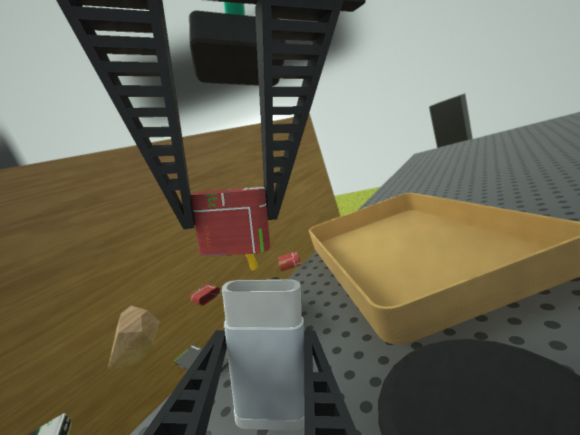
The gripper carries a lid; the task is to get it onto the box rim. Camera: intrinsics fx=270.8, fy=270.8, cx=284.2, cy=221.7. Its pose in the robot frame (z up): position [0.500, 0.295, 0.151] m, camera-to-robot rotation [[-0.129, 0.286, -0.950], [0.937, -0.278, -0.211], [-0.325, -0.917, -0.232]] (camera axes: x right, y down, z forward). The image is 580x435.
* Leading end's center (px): (235, 250)
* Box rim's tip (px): (261, 285)
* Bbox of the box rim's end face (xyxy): [221, 279, 300, 292]
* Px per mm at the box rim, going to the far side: 1.1
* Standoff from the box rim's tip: 6.9 mm
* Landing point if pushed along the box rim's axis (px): (236, 263)
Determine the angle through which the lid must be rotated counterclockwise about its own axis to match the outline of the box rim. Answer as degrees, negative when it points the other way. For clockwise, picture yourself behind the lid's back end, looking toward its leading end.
-2.0
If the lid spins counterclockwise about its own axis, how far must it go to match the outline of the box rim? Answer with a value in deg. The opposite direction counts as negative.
-2.0
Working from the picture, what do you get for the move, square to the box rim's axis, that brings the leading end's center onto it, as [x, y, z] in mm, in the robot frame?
[22.5, 16.9, -3.8]
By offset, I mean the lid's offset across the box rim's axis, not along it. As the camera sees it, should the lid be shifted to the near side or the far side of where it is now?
the near side
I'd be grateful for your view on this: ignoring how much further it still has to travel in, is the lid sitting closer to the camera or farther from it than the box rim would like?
farther
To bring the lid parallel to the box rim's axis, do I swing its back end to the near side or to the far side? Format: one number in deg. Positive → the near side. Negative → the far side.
0.4
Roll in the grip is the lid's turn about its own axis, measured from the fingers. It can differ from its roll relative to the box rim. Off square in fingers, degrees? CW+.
+16.5°
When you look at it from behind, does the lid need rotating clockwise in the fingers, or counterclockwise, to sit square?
counterclockwise
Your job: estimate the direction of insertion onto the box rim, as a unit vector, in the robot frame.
[0.04, -0.27, -0.96]
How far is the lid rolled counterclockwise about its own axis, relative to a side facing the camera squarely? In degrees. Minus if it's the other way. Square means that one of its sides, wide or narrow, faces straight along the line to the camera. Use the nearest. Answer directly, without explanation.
-14.6
